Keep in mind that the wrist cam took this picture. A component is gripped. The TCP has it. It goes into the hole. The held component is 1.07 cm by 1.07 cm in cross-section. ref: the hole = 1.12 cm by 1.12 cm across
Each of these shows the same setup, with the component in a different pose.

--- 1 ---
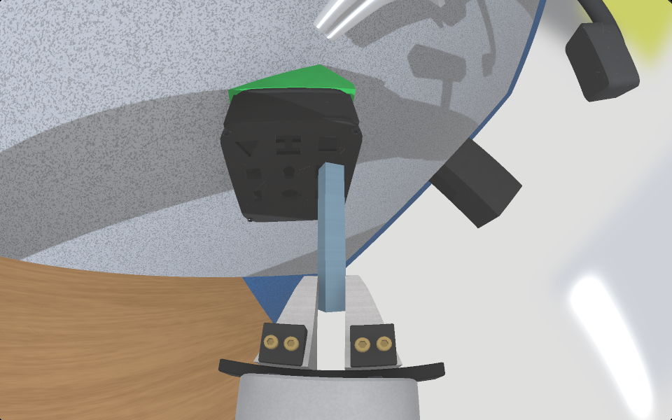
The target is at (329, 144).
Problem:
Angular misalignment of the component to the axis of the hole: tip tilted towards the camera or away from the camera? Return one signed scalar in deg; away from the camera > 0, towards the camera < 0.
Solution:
-17

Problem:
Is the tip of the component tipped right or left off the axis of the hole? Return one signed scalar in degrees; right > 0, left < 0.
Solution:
8
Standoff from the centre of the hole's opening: 14.9 mm

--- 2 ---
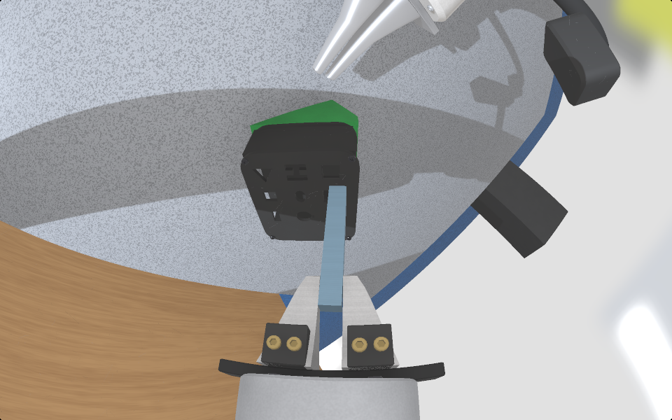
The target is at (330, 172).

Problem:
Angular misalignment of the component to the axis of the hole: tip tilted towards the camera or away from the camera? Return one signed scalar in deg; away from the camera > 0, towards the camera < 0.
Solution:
0

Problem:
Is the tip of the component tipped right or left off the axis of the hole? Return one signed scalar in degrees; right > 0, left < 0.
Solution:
2
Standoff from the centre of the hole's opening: 14.3 mm

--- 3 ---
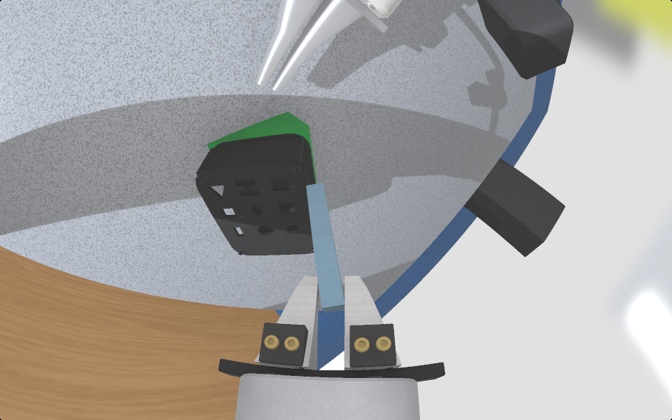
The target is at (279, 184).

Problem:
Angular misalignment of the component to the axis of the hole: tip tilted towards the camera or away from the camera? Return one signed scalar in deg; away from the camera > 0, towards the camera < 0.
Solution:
-4

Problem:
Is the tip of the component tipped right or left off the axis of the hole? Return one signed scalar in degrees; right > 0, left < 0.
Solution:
-8
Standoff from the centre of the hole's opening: 6.8 mm

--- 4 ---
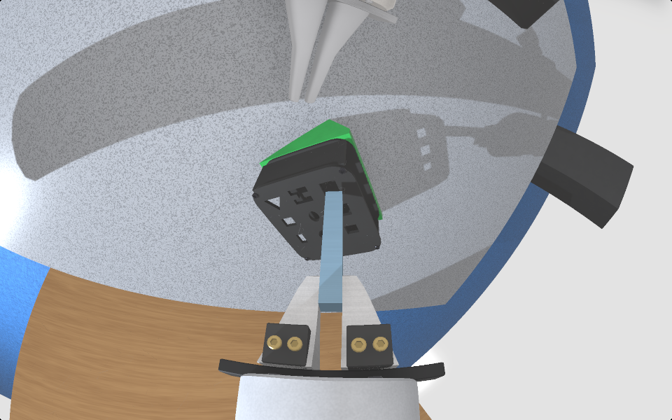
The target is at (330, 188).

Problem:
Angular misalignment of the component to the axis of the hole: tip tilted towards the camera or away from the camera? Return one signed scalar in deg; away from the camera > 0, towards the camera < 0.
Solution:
2

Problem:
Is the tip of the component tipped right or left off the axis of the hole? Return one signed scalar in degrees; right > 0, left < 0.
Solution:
-3
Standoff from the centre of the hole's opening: 12.6 mm

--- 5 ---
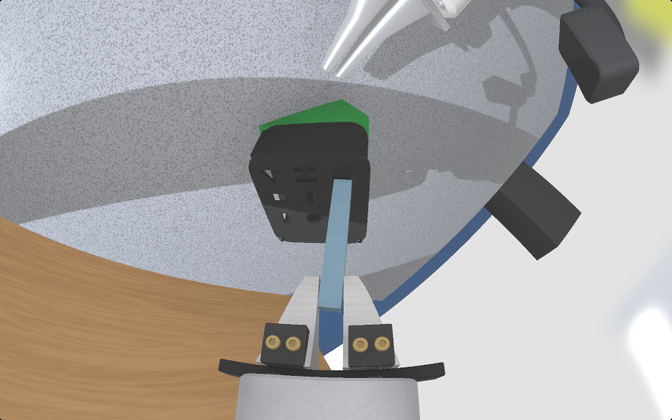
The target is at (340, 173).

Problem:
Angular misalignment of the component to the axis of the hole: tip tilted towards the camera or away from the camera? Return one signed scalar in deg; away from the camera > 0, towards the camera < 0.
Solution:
-6

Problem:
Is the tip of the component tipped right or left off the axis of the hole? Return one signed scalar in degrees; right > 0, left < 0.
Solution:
2
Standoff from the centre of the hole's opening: 10.9 mm

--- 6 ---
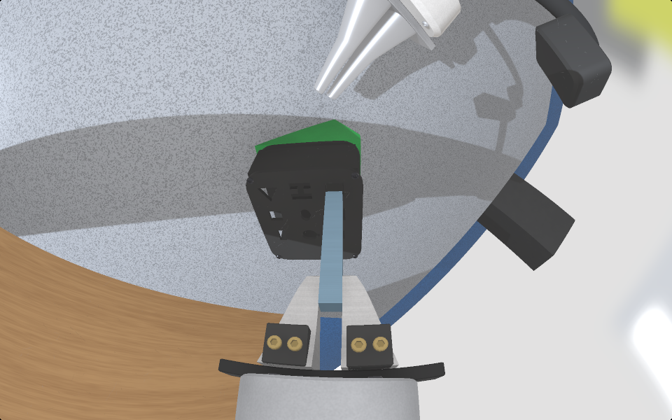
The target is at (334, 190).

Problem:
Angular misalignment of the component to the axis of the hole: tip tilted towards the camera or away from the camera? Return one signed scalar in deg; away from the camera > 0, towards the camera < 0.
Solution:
0

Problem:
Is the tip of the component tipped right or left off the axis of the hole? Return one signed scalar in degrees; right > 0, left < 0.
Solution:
0
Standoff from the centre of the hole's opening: 7.6 mm

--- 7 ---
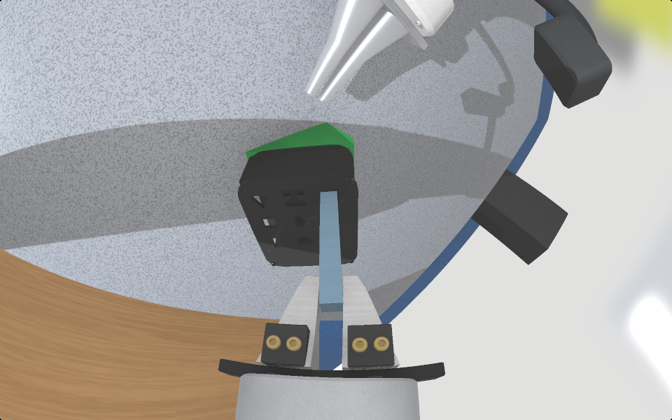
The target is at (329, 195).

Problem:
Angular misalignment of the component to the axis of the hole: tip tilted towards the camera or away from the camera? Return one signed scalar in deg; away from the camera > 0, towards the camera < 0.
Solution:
0

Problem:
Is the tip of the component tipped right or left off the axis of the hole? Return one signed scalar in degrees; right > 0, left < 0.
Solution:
0
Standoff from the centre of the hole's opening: 1.8 mm

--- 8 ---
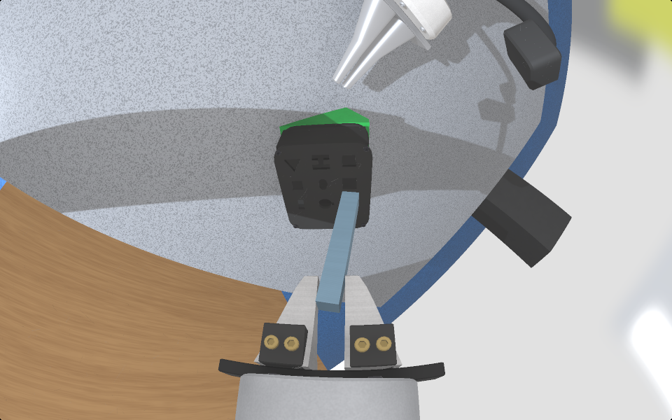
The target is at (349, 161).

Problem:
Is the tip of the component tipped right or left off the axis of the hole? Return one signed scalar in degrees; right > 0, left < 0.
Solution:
9
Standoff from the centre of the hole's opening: 50.4 mm
